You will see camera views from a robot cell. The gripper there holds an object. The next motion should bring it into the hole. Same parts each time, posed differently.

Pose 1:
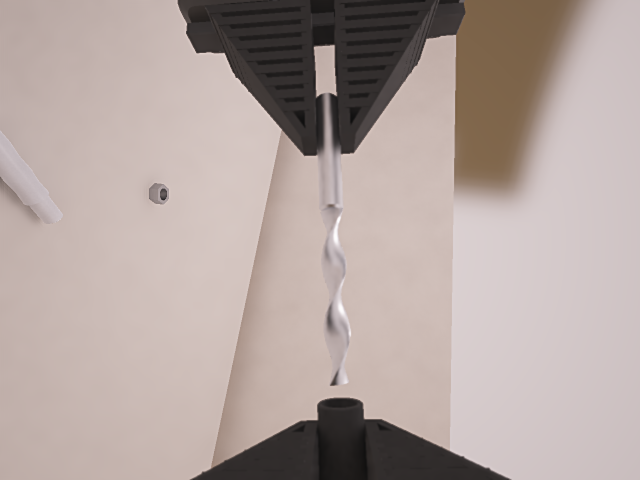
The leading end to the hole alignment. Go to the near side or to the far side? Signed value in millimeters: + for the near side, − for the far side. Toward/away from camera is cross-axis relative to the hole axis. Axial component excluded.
0
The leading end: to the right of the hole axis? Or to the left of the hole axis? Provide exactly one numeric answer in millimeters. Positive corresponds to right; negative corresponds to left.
0
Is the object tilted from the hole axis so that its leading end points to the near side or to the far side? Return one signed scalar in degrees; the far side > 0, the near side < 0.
0
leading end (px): [339, 383]
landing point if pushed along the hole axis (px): [340, 402]

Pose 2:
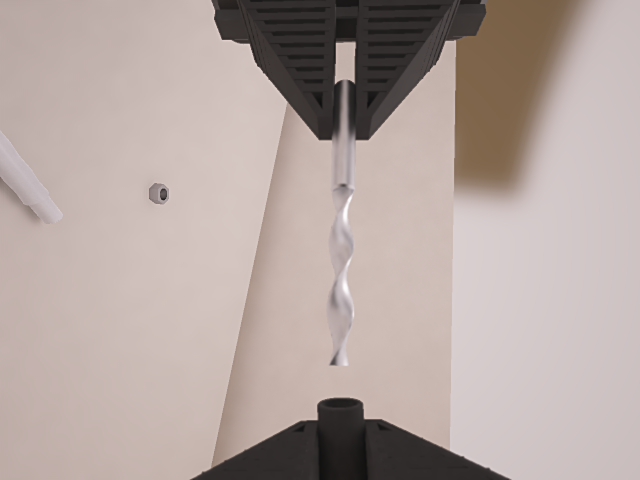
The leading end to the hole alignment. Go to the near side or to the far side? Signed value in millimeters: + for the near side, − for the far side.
-6
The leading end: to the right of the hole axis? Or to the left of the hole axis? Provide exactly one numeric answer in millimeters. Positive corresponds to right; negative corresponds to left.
0
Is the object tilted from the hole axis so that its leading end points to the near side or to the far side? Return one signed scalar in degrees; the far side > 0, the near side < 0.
-4
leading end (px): [338, 365]
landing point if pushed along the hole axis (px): [340, 408]

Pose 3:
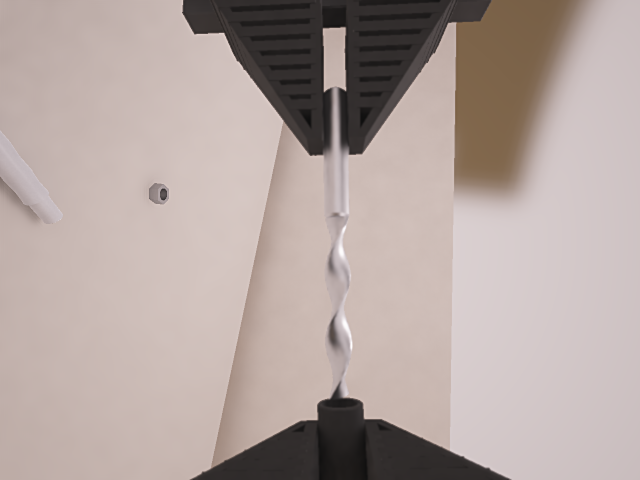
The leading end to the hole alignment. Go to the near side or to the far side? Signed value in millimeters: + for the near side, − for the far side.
2
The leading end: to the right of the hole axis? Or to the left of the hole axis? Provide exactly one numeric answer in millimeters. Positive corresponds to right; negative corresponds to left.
0
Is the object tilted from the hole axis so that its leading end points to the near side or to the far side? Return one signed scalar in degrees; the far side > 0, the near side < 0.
6
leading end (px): [339, 395]
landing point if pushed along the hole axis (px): [339, 401]

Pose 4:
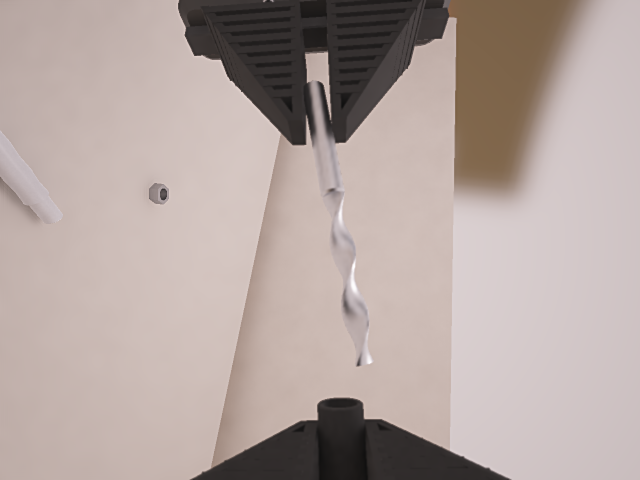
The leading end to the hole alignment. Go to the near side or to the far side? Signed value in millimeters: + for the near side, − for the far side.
-1
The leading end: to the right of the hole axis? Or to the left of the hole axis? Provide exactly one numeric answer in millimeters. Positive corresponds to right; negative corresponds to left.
8
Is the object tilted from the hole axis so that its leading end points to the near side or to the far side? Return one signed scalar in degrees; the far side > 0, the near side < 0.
0
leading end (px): [364, 363]
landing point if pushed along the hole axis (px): [367, 403]

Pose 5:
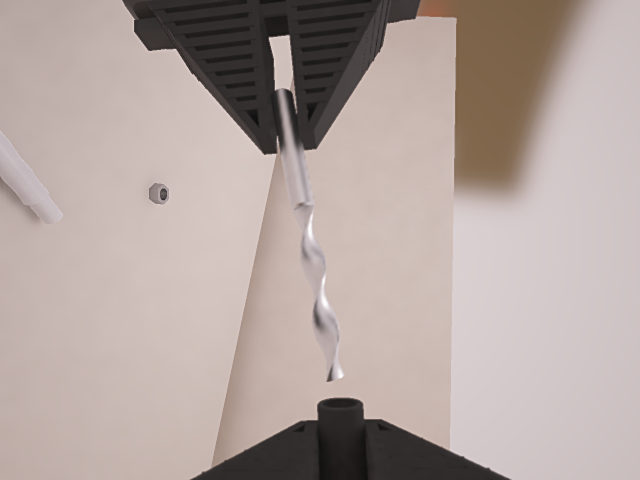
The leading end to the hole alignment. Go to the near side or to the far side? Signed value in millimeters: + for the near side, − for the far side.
1
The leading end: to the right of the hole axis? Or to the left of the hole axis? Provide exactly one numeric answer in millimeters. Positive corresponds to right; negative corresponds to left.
-1
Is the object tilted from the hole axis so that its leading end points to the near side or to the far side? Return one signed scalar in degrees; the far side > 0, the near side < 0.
3
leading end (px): [335, 377]
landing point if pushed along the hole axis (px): [336, 401]

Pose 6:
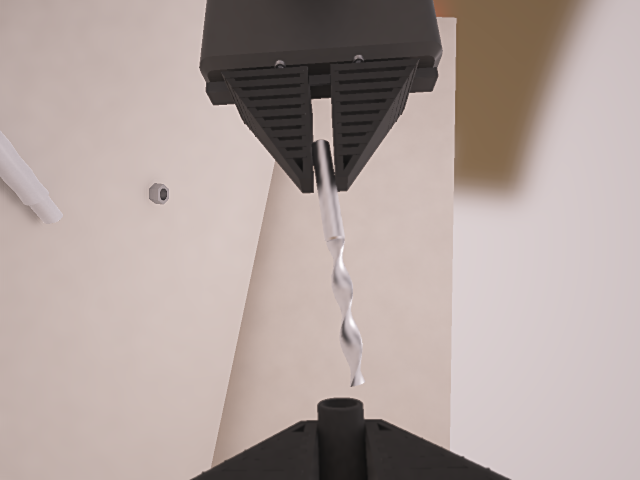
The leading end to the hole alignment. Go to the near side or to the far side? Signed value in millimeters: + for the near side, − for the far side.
23
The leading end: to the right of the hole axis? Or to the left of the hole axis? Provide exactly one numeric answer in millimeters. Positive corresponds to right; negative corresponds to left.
6
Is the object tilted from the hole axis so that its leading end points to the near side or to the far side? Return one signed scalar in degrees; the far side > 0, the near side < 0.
1
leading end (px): [357, 383]
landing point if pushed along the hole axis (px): [357, 385]

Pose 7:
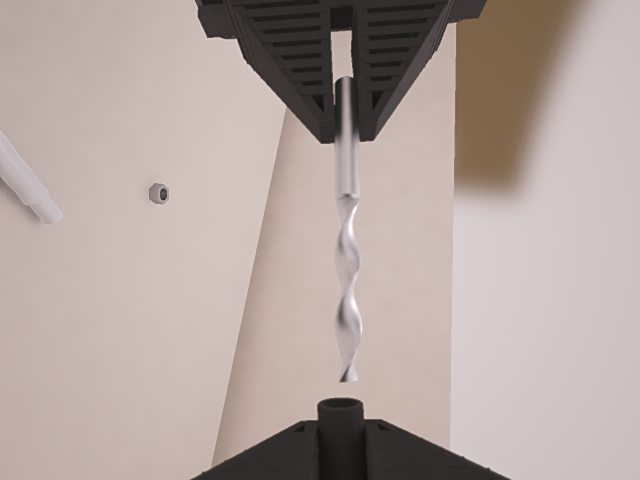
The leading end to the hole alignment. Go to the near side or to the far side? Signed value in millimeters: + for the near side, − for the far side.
-4
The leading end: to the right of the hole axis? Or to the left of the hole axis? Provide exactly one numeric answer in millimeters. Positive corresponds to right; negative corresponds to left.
3
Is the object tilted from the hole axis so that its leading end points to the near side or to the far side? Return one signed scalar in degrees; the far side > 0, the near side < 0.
1
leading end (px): [348, 380]
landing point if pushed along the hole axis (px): [349, 406]

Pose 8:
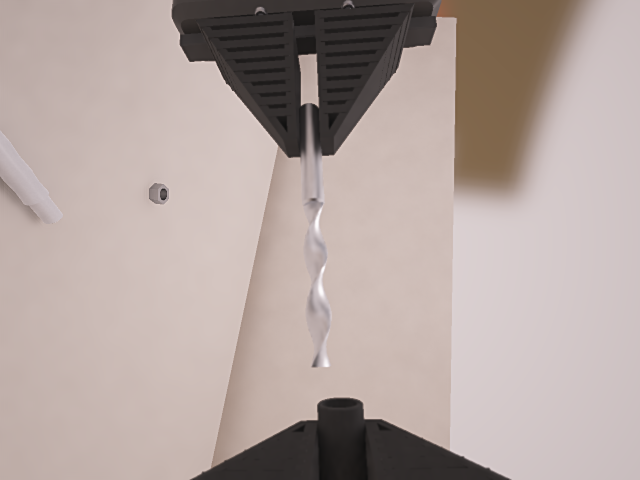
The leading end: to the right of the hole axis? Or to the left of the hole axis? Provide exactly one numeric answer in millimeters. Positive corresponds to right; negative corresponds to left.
-5
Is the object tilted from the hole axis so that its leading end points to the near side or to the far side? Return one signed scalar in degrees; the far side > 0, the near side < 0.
-6
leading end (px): [321, 366]
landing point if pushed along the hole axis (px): [322, 403]
